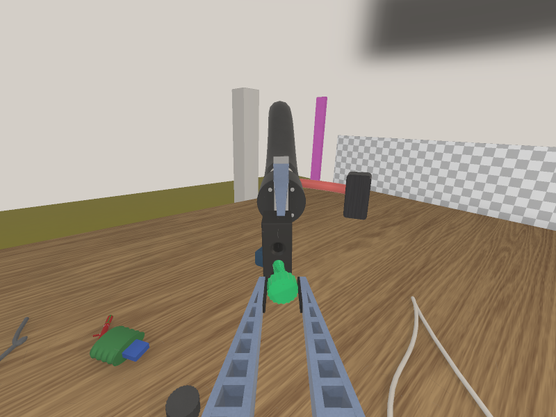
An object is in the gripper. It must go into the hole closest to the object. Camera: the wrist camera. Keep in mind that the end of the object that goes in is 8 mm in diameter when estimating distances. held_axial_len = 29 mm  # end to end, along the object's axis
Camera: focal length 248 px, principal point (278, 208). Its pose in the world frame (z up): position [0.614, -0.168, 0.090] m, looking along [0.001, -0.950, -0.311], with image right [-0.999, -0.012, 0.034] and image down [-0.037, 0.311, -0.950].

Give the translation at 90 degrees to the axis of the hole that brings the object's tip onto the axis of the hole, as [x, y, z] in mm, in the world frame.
[0.5, 0.2, 4.6]
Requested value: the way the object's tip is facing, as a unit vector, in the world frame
[0.12, -0.99, 0.05]
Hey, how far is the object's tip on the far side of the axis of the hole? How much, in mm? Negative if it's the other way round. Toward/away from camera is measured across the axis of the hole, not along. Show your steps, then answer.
Tip at (278, 264), hole at (278, 248)
Gap along the axis ≈ 14.5 mm
Pushed straight in, it lands at (278, 253)
Its miss has a component of 5.2 px to the far side
Scale that way ≈ 1.15 px/mm
Offset = 5.2 / 1.15 = 4.5 mm
Final answer: +4.5
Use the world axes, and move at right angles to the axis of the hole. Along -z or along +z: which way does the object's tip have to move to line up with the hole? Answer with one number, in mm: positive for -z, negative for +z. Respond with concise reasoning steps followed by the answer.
Move right ≈ -0.4 mm, along [-1.00, 0.00, 0.01]
Move to the far side ≈ -4.6 mm, along [-0.01, -0.04, -1.00]
z: -0.4 × 0.01 + -4.6 × -1.0 = 4.6 mm
Final answer: -4.6
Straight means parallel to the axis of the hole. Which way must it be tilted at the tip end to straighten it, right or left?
right
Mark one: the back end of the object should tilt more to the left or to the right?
left
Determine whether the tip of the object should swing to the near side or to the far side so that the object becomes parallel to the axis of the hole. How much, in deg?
0°
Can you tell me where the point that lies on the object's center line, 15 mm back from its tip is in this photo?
(280, 277)
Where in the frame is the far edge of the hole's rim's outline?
(277, 253)
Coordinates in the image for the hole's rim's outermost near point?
(278, 243)
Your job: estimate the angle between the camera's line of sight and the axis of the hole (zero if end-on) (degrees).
30
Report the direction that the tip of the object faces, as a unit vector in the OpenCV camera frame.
[-0.10, -0.36, 0.93]
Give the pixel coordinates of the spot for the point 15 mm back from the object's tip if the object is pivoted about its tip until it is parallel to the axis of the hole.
(277, 277)
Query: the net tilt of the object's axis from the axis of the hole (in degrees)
7
